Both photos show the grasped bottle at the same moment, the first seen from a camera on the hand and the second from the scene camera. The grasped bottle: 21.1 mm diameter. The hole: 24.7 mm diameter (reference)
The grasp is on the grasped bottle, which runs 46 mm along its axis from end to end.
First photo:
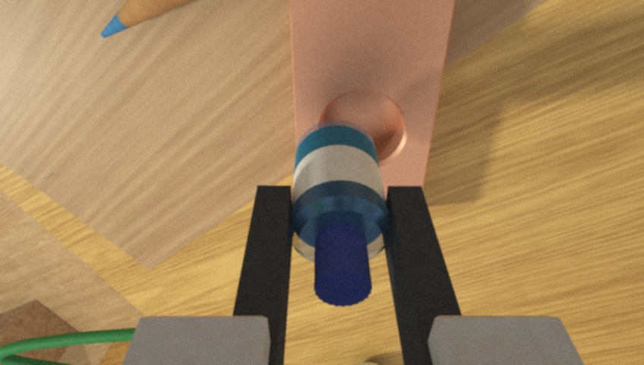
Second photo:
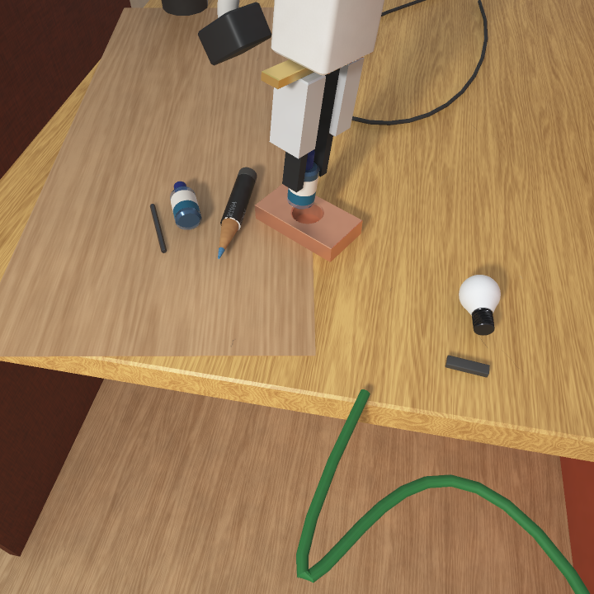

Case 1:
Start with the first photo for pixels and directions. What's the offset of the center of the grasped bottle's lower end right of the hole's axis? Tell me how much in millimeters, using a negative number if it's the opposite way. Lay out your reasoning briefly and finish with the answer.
Leading end at (335, 150), hole at (362, 131)
Gap along the axis ≈ 14.6 mm
Pushed straight in, it lands at (339, 126)
Its miss has a component of 23.8 px left
Scale that way ≈ 3.35 px/mm
Offset = 23.8 / 3.35 = 7.1 mm
Answer: -7.1
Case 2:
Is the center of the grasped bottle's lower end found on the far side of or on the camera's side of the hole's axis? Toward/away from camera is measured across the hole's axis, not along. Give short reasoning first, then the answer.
The first photo: leading end at (335, 150), hole at (362, 131)
The second photo: leading end at (300, 202), hole at (307, 212)
Let g be the gap along the axis, d the offset away from the first photo's camera, and s the offset to the right in the first photo
s ≈ -7.1 mm
In the first photo it looks 5.2 mm out along the axis: 0.46 g + 0.89 d + 0.06 s = 5.2
In the second photo it looks 7.8 mm out along the axis: 0.74 g - 0.44 d + 0.51 s = 7.8
Solving: g = 14.7 mm, d = -1.3 mm
Answer: camera's side
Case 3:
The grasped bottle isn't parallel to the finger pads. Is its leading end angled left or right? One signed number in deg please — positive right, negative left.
0
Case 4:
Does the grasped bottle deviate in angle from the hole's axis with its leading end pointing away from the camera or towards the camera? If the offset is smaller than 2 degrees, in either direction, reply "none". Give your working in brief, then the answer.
If it were straight, the grasped bottle would be seen about 30° from end-on
It's seen about 33° from end-on
Its tail end leans 33 - 30 = 3° away from the camera, so its leading end points towards the camera
Answer: towards
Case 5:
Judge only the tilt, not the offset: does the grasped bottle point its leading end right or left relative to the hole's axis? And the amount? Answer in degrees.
left, 6 degrees
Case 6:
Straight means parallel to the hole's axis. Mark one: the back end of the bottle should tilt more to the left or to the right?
left
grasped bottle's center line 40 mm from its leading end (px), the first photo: (341, 264)
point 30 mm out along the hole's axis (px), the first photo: (360, 189)
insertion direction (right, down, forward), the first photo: [0.09, -0.58, 0.81]
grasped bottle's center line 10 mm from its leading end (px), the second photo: (301, 191)
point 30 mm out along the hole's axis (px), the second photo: (307, 182)
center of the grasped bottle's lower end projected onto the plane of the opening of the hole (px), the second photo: (300, 216)
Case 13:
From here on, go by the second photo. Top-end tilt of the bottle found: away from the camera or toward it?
The top end is tilted 3° away from the camera.
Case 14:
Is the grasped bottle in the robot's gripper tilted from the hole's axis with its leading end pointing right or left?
left
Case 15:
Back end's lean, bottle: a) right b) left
a
